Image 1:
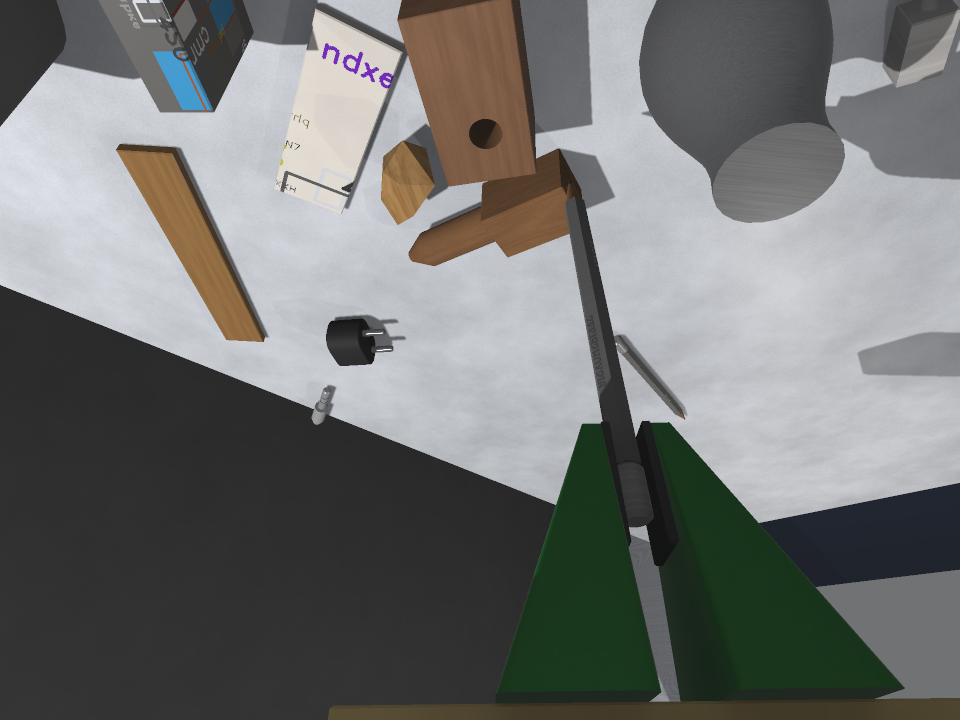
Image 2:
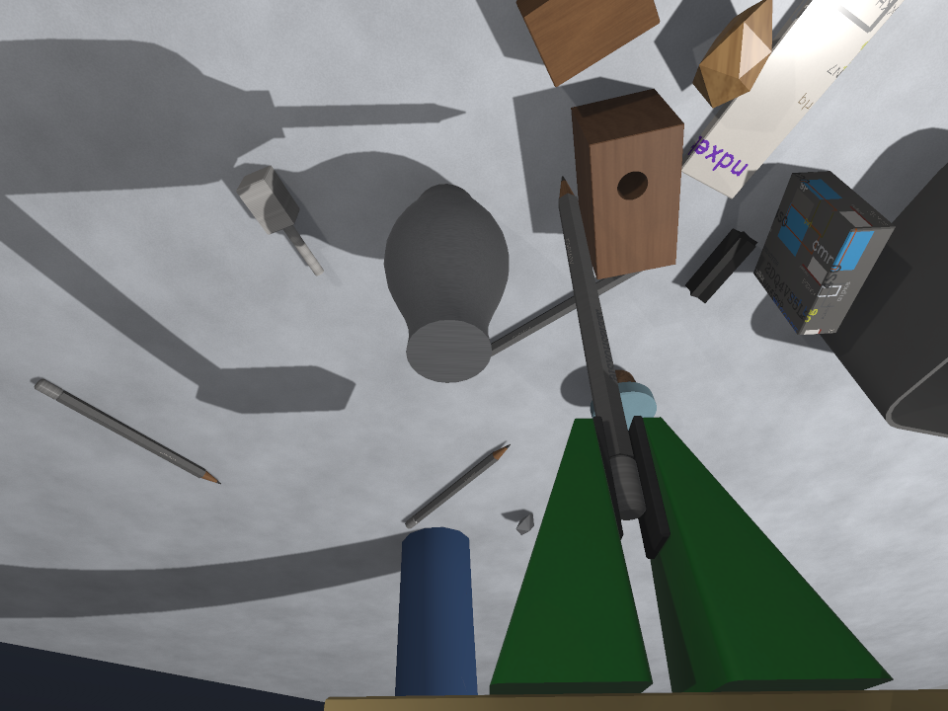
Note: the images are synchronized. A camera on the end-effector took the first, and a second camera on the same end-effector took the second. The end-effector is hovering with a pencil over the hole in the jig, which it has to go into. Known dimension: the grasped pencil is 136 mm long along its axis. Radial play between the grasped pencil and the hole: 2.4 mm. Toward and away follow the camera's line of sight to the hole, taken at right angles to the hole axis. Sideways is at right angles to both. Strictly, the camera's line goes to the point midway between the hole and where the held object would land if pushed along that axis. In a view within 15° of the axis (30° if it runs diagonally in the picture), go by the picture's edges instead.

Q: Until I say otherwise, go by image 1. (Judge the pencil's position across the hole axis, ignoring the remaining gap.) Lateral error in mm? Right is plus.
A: 31.1 mm
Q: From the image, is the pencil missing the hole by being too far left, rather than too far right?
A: No
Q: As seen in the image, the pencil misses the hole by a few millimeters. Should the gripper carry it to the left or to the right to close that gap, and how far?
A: To the left, 31.1 mm
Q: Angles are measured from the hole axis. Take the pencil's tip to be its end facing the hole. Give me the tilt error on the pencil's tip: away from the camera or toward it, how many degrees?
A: Away from the camera, 6°
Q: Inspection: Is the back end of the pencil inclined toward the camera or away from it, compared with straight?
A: The back end is inclined 6° toward the camera.
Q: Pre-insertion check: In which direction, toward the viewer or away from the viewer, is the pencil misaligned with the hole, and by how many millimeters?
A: Away from the viewer, 13.0 mm
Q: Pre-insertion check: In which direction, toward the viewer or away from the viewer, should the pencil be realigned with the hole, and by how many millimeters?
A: Toward the viewer, 13.0 mm
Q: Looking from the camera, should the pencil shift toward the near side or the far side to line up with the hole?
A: Near side
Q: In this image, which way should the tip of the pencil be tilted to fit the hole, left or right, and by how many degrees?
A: Right, 3 degrees
